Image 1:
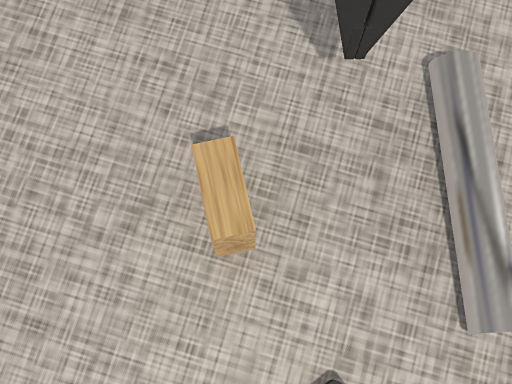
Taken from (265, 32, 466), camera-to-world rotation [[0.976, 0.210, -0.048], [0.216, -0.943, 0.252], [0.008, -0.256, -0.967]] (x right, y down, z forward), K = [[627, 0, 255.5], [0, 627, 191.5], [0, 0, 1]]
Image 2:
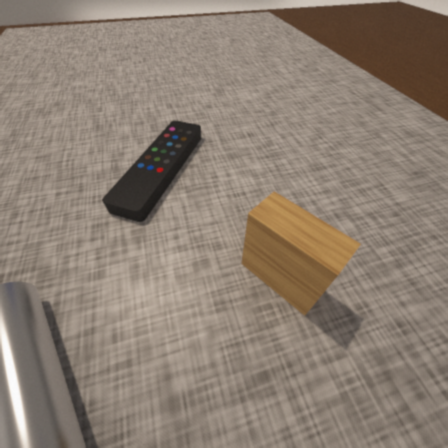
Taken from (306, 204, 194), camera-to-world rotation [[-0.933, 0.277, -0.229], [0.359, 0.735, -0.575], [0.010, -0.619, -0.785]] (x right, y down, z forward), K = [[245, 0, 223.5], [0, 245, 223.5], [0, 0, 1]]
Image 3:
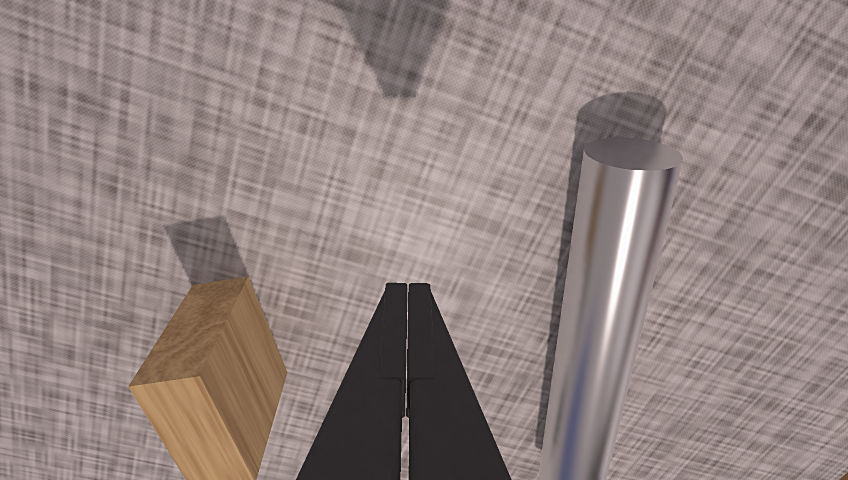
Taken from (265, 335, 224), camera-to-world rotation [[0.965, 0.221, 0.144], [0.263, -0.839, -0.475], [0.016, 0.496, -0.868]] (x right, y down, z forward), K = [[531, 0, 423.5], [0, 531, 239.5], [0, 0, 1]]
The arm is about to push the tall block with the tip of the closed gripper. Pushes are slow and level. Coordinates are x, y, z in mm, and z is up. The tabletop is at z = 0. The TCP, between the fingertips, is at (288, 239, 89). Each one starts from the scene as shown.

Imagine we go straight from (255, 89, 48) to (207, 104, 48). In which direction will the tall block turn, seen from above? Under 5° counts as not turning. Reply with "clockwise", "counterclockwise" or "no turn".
clockwise

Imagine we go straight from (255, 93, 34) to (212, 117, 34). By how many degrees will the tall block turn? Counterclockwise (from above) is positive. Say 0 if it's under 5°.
-30

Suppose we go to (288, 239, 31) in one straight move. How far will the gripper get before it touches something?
All the way

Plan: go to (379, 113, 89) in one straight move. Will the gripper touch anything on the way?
No
